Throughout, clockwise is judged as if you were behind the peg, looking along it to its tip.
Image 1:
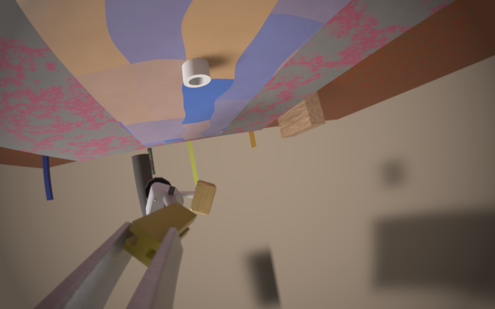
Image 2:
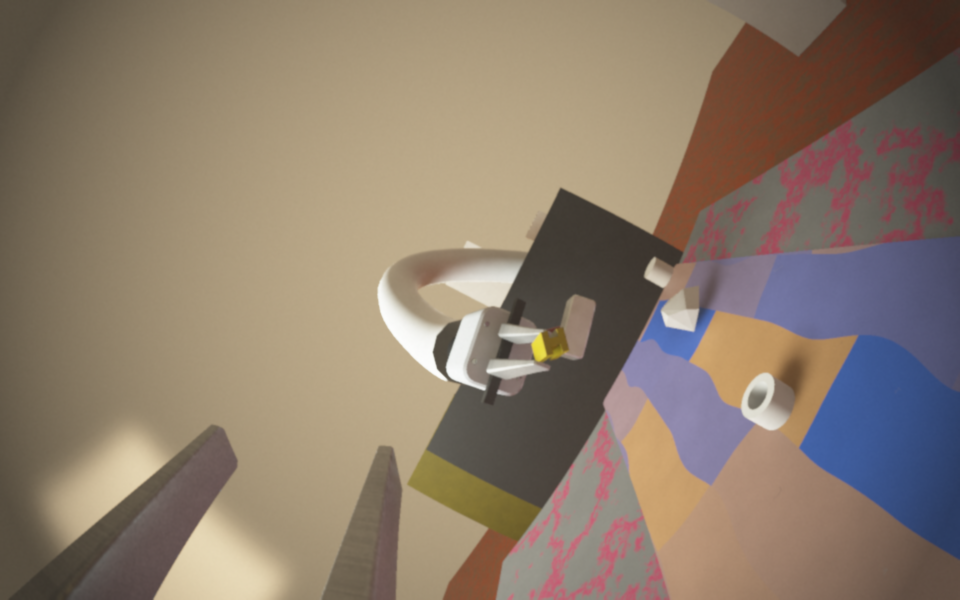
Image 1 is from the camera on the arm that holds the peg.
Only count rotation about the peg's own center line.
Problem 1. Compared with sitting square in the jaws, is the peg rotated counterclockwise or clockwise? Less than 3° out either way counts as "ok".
Clockwise
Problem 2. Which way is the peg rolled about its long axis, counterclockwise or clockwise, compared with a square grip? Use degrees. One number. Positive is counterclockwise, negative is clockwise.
-31
